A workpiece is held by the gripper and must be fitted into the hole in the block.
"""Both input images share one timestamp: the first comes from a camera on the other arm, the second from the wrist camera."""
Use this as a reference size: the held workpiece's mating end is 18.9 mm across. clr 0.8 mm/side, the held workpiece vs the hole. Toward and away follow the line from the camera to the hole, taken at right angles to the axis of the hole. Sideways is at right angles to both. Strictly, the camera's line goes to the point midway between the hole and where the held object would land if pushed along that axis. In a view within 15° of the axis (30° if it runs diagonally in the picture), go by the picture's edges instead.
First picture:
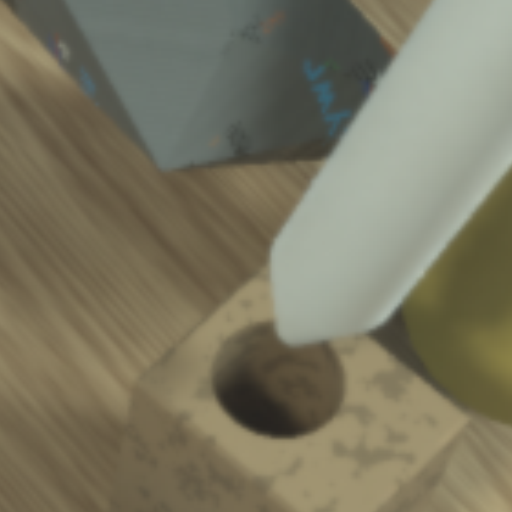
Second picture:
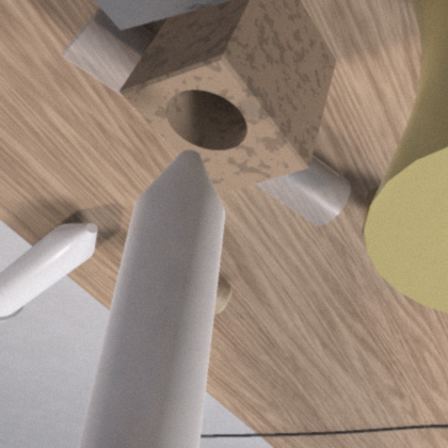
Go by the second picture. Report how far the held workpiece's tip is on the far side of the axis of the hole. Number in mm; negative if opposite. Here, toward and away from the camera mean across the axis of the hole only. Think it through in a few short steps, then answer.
The second picture: leading end at (190, 156), hole at (207, 121)
The first picture: leading end at (292, 331), hole at (278, 378)
Let g be the gap along the axis, d the offset away from the second picture's camera, and s the offset to the right in the second picture
s ≈ -0.1 mm
In the second picture it looks 9.4 mm out along the axis: 0.7 g + 0.71 d = 9.4
In the first picture it looks 7.1 mm out along the axis: 0.51 g - 0.85 d + 0.15 s = 7.1
Solving: g = 13.6 mm, d = -0.2 mm
So: -0.2
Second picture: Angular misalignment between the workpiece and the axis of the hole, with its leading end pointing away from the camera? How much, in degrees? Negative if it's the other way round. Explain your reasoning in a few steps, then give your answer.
If it were straight, the workpiece would be seen about 48° from end-on
It's seen about 49° from end-on
Its back end leans 49 - 48 = 1° away from the camera, so its leading end points toward the camera
So: -1
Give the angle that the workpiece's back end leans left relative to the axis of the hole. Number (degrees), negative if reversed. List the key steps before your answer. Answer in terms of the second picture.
Leading end at (190, 156)
50 mm back along its center line: (157, 349)
If it were straight, that would be at (104, 339)
The difference has a component of 53.1 px right
At about 5.74 px/mm, that's 53.1 / 5.74 = 9.3 mm
Its back end leans asin(9.3 / 50) = 11° that way, so its leading end points left
So: -11
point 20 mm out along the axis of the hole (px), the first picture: (300, 310)
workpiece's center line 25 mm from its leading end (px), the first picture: (356, 243)
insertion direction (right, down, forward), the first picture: [-0.01, 0.42, 0.91]
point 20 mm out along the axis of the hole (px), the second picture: (182, 175)
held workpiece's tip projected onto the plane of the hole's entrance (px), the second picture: (206, 120)
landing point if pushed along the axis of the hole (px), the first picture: (277, 377)
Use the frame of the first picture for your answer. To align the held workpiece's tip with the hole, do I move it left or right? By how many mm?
0.2 mm right
